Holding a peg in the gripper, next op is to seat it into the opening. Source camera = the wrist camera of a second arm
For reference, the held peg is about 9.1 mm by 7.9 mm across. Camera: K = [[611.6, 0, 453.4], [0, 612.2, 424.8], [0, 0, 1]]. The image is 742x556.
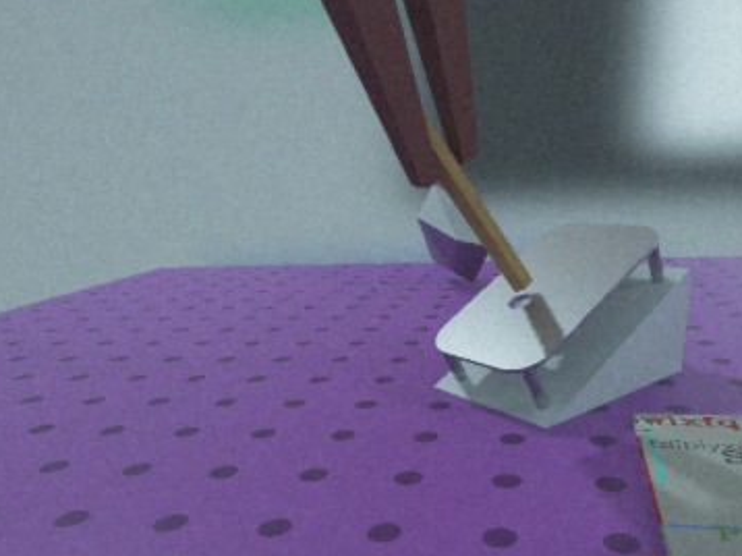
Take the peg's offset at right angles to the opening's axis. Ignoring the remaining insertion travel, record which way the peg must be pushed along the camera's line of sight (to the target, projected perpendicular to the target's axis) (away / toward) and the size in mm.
Toward, 3 mm
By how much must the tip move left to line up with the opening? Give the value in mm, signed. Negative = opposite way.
3
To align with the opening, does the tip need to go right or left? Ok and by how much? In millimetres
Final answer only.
left, 3 mm
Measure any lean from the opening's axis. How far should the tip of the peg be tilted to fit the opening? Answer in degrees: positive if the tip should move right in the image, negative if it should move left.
-11.3°
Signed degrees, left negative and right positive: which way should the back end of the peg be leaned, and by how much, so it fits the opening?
+11.3°
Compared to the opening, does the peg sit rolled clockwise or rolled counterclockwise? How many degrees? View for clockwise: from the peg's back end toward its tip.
Hard to tell from this view: probably between 15.0° clockwise and 24.0° counterclockwise. A closer look or another angle would help.
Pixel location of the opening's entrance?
(519, 301)
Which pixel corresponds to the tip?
(522, 284)
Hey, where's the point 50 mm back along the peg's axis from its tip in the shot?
(447, 171)
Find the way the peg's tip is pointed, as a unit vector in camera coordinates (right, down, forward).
[0.55, 0.60, 0.58]
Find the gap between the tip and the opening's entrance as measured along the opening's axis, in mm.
5 mm
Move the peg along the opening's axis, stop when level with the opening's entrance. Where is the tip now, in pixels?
(526, 294)
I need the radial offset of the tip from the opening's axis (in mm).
4 mm
